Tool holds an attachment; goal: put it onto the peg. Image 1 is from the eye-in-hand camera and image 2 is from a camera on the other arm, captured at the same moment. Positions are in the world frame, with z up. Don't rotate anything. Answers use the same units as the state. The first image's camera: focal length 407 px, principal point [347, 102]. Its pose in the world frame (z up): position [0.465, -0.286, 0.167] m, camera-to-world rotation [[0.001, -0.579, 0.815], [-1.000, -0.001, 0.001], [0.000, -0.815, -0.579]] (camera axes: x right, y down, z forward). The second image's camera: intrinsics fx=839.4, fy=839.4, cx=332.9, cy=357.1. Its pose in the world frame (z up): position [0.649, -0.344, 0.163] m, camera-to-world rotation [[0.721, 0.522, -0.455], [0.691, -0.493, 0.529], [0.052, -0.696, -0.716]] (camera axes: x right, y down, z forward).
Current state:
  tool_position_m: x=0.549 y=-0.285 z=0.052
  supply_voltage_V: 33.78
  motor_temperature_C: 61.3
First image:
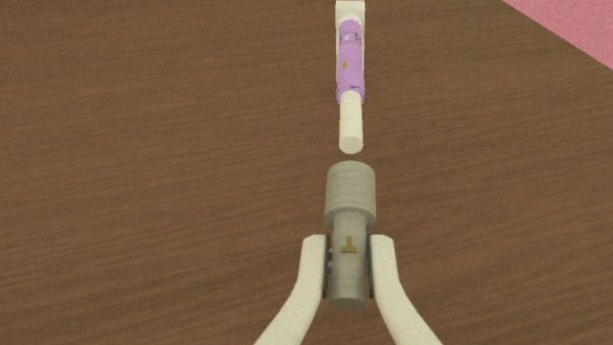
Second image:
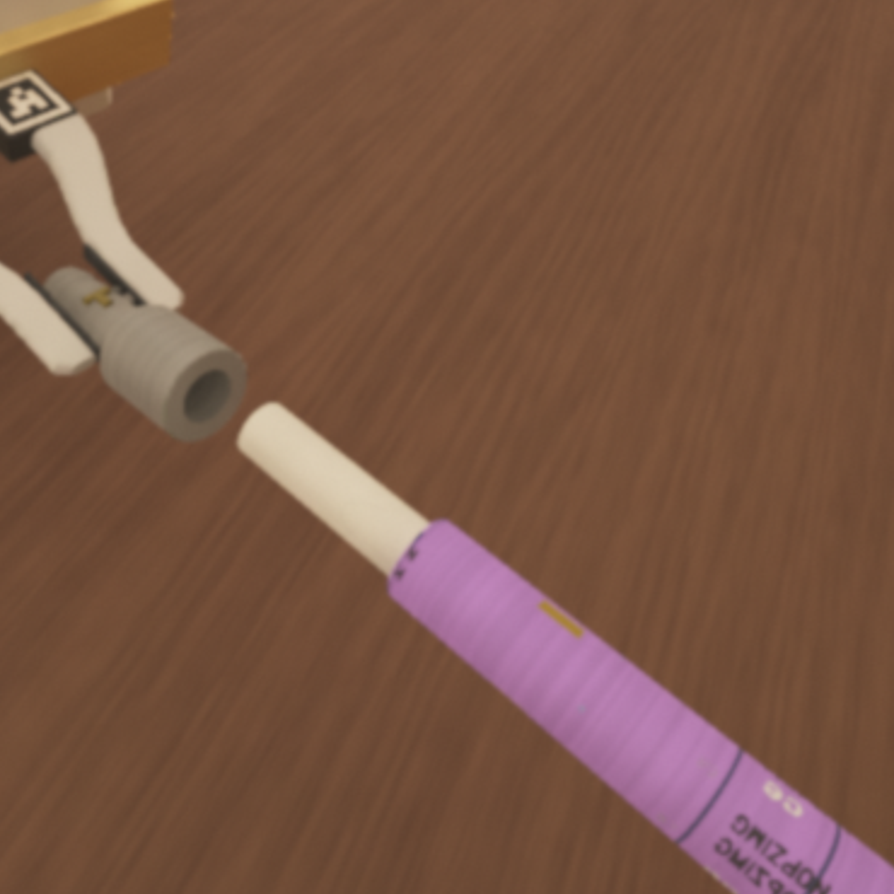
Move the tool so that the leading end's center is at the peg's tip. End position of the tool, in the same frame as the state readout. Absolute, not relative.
x=0.562 y=-0.285 z=0.055

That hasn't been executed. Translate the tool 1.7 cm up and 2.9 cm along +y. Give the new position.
x=0.549 y=-0.256 z=0.069
